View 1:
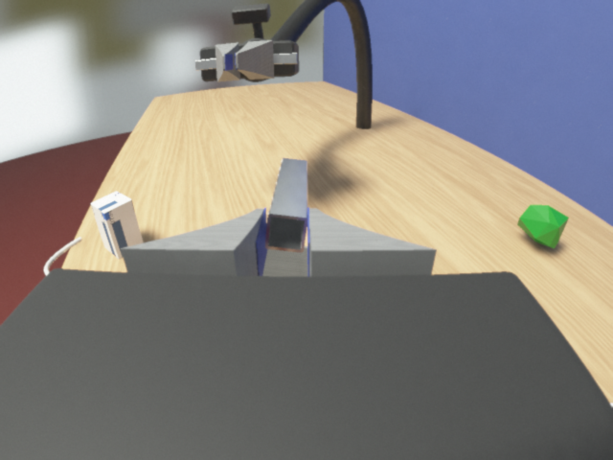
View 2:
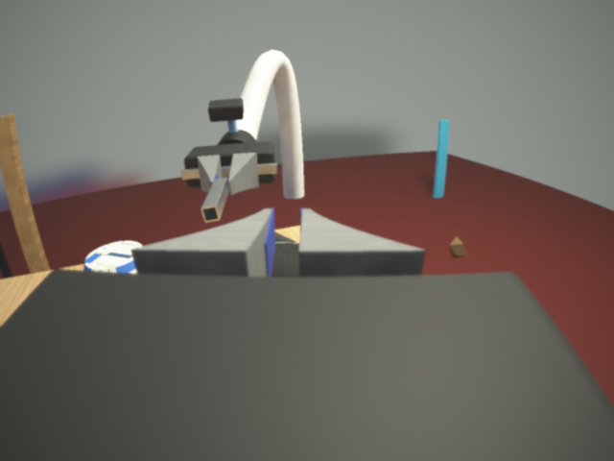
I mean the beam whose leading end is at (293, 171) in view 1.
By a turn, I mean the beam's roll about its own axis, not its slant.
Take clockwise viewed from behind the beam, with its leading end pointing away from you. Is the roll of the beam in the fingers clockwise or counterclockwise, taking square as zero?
Clockwise
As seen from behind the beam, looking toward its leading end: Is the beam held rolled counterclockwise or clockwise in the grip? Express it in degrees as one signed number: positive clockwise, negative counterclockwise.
7
